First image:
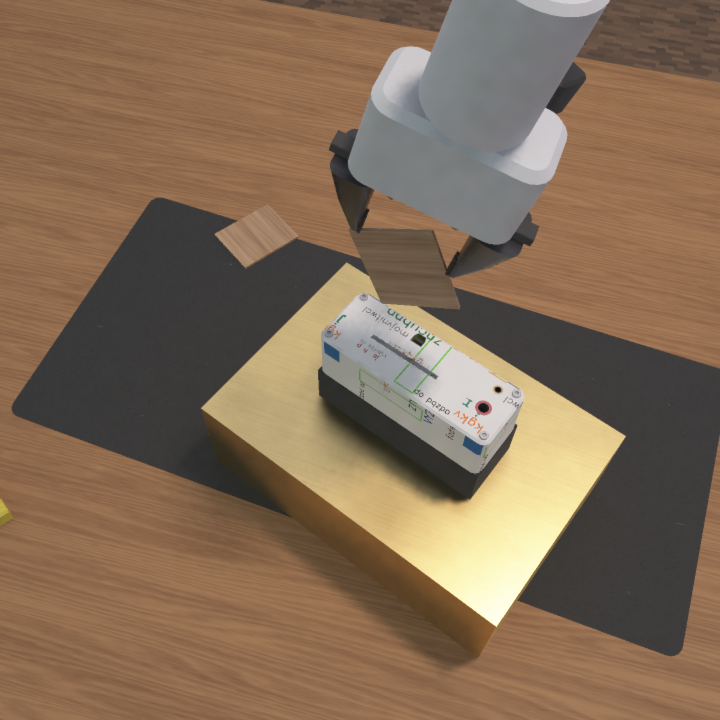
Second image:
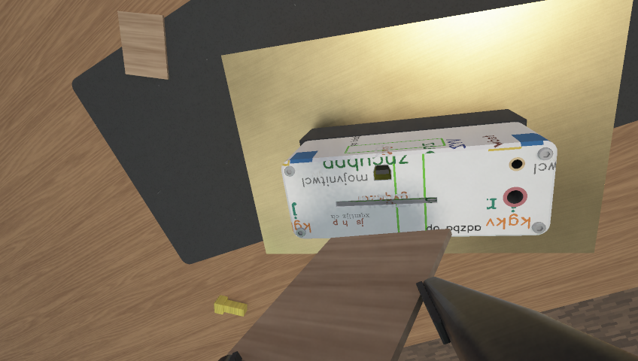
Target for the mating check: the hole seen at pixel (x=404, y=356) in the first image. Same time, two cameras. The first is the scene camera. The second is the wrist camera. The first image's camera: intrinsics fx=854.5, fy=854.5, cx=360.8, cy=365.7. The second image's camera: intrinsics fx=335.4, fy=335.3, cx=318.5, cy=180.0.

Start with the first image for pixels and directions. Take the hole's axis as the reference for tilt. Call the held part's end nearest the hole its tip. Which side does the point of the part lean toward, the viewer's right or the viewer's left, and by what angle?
The viewer's right, 20°

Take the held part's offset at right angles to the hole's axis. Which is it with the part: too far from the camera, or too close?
Too far from the camera, 6.1 mm.

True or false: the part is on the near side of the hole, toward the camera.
False

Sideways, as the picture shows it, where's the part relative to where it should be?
Too far right

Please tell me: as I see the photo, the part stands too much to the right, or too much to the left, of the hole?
Too much to the right

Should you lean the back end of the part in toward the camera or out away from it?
toward

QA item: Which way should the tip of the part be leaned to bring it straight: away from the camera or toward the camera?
The tip should be leaned 6° away from the camera.

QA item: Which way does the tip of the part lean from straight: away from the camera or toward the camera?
The tip leans 6° toward the camera.

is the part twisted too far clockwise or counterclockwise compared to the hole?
counterclockwise

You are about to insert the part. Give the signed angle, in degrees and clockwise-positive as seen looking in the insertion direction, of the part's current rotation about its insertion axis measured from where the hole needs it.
-17°
